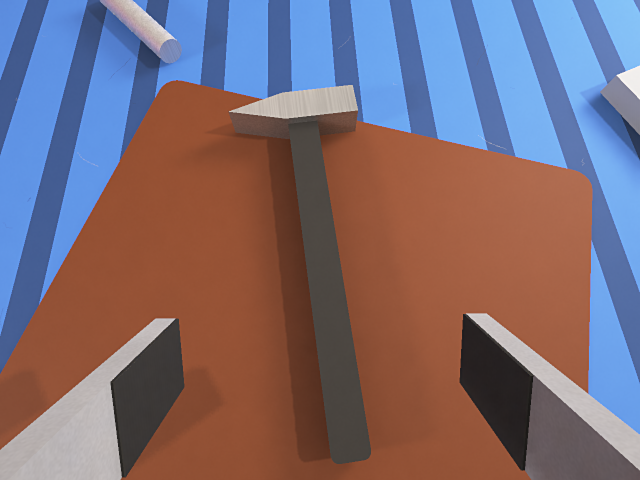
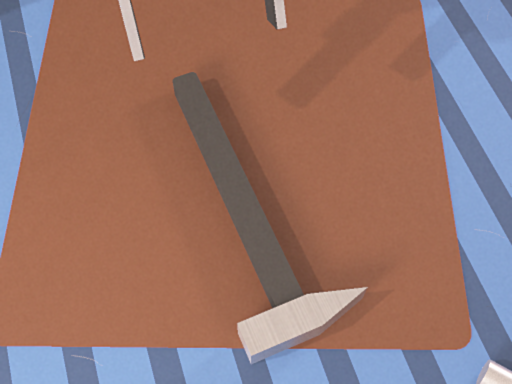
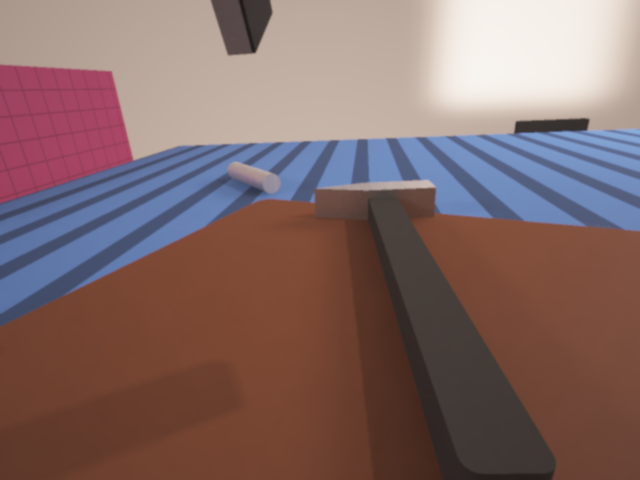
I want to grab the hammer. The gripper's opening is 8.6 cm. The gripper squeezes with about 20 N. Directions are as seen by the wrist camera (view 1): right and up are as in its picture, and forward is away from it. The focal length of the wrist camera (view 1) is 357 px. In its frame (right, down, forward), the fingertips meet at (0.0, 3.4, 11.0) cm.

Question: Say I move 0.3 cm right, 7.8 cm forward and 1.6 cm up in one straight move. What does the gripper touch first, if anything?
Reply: Nothing

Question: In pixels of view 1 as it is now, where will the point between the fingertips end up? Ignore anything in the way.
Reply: (326, 275)

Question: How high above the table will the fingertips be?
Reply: 3.9 cm

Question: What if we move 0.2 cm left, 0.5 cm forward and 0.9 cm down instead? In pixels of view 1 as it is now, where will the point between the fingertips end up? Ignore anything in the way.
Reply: (316, 372)

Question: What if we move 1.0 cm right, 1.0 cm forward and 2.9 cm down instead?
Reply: (350, 428)

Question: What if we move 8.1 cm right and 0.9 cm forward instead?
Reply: (565, 342)

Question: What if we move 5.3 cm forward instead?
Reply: (321, 314)

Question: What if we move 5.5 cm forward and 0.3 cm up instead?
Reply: (321, 308)

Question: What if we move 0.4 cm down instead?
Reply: (321, 362)

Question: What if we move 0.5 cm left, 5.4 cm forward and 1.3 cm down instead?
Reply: (310, 343)

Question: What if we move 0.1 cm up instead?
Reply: (321, 346)
